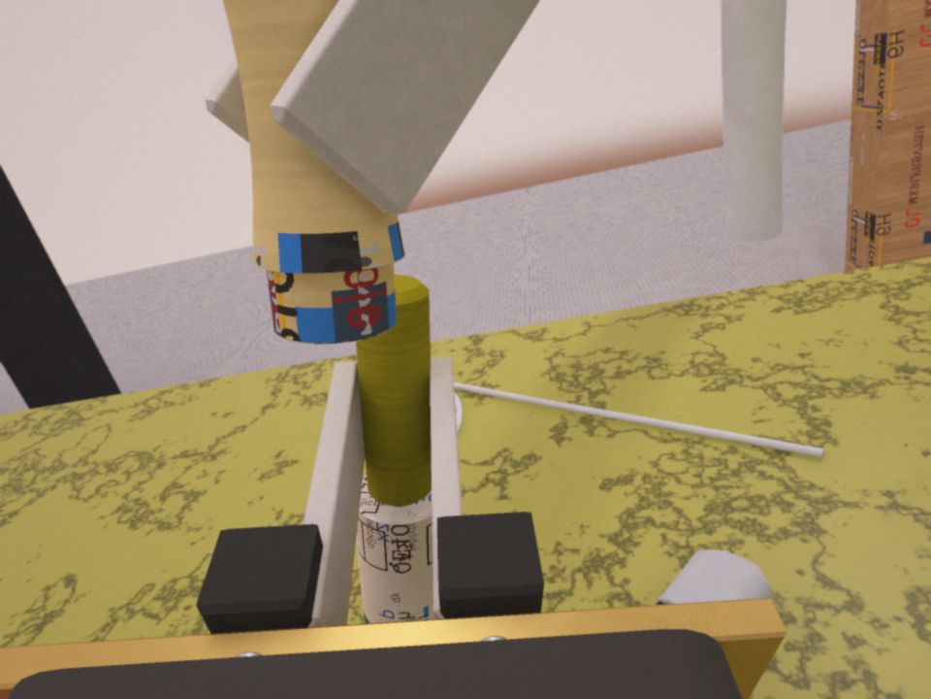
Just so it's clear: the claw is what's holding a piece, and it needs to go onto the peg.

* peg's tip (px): (390, 283)
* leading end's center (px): (336, 324)
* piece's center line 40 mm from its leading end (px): (314, 75)
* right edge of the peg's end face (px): (419, 281)
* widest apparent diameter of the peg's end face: 59 px
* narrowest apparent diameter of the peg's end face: 18 px
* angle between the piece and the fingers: 40°
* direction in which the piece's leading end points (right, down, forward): [0.01, 0.94, 0.34]
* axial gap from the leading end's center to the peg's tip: 0.0009 m
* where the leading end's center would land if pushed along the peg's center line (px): (336, 329)
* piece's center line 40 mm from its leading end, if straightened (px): (313, 74)
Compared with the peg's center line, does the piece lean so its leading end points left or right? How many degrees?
0°
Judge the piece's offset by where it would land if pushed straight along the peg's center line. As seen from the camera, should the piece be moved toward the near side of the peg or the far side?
far
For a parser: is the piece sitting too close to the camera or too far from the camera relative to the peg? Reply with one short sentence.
It is too close to the camera.
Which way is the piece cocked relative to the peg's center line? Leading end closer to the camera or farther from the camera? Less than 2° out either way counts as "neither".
closer
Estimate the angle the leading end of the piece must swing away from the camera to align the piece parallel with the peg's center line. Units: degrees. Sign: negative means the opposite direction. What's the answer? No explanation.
4
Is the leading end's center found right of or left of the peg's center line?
left
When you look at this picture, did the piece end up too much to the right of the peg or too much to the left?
left
